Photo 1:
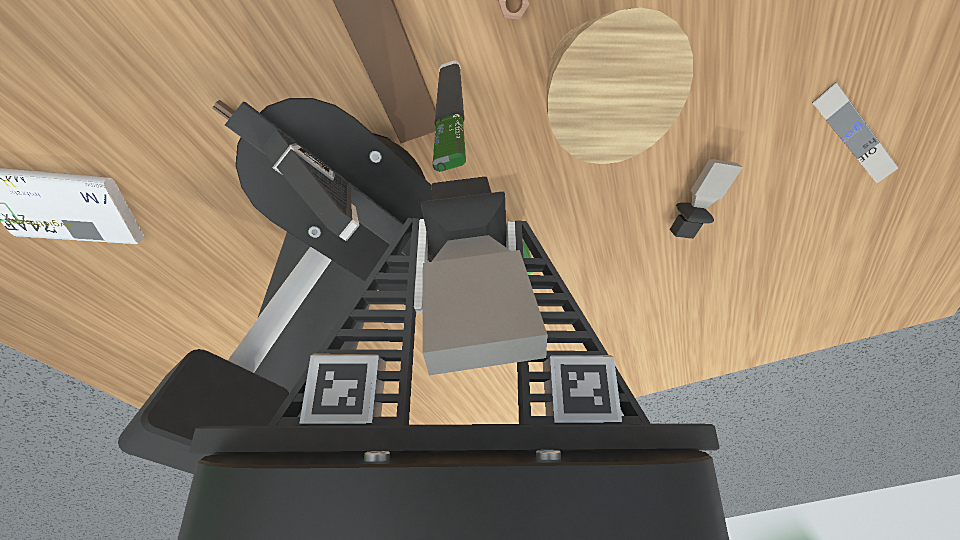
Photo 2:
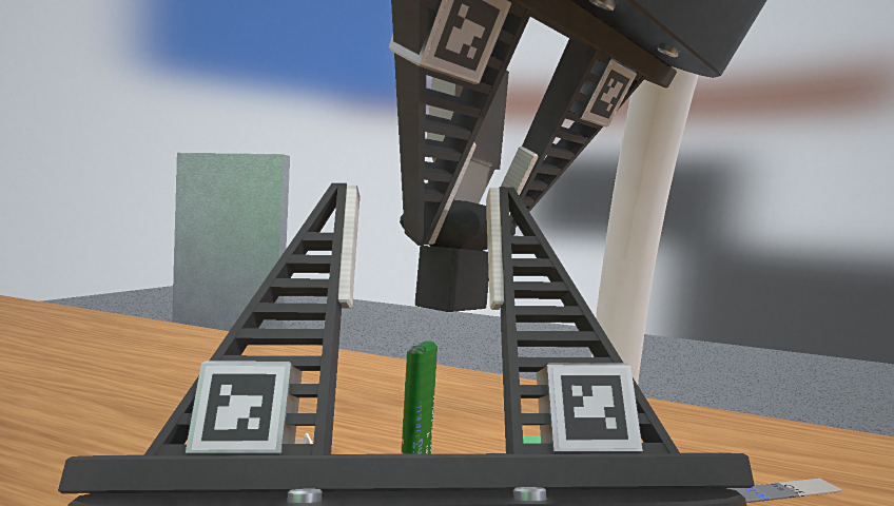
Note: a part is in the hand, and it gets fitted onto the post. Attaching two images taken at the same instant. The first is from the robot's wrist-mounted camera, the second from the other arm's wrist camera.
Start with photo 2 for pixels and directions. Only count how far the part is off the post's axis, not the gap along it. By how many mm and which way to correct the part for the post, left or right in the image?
7.4 mm left
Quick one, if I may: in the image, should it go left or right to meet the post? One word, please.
left
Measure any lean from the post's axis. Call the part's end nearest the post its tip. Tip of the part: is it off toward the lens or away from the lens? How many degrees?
Toward the lens, 3°
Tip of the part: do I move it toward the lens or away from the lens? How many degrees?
Away from the lens, 3°
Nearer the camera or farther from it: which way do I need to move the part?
Farther from it.
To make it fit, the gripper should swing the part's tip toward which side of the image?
Right
